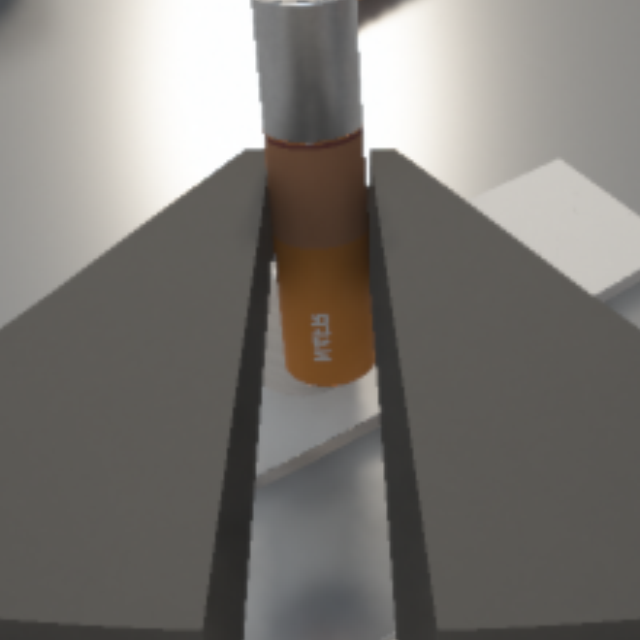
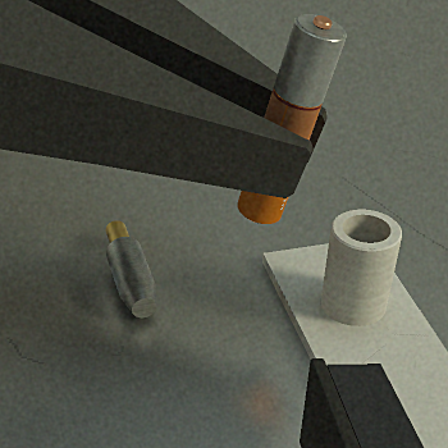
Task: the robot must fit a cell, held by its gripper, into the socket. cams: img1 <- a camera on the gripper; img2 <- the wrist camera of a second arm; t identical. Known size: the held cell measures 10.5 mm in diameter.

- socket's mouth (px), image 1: (297, 239)
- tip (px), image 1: (330, 362)
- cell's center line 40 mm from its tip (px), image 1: (305, 26)
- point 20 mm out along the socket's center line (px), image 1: (292, 114)
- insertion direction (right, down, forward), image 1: [0.02, 0.80, 0.60]
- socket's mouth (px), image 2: (366, 228)
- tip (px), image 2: (258, 211)
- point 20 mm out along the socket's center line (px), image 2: (380, 150)
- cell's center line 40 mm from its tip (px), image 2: (314, 45)
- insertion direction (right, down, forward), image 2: [-0.02, 0.72, 0.70]
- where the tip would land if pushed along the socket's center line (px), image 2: (258, 218)
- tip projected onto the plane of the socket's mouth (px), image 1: (330, 373)
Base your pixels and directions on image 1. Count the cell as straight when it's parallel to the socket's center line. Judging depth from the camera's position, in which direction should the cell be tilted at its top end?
Toward the camera's position
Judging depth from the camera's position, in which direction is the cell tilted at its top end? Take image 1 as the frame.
Away from the camera's position
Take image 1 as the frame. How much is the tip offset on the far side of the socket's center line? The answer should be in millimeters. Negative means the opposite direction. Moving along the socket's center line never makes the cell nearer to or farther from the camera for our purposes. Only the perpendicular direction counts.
-25
